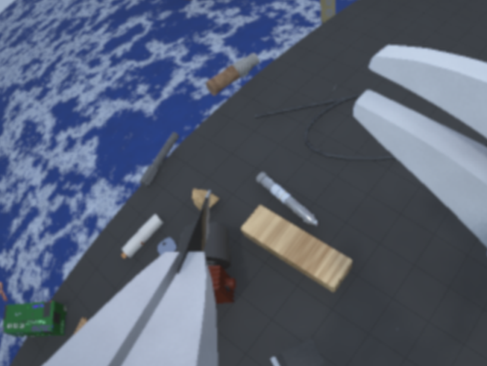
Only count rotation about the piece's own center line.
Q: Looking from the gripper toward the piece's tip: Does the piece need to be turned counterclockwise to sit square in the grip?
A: Yes
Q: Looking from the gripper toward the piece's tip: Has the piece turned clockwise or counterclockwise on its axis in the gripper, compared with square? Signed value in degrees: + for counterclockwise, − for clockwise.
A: -17
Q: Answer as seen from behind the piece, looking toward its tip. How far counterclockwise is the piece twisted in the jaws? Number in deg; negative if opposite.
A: -17
